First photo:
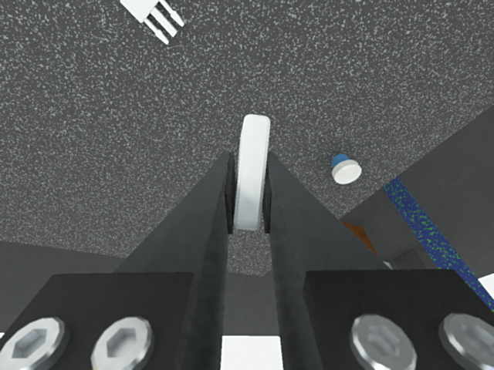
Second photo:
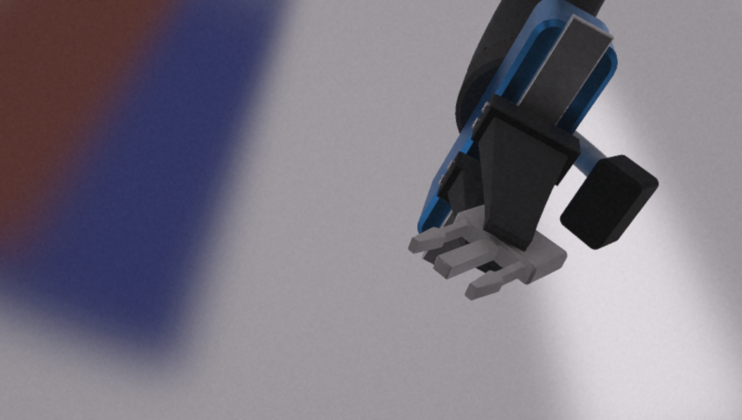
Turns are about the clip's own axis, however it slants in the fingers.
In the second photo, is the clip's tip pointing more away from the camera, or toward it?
Toward
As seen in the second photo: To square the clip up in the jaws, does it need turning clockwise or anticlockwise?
Clockwise
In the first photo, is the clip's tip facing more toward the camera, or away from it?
Away
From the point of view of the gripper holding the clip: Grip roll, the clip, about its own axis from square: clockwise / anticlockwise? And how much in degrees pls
7° clockwise
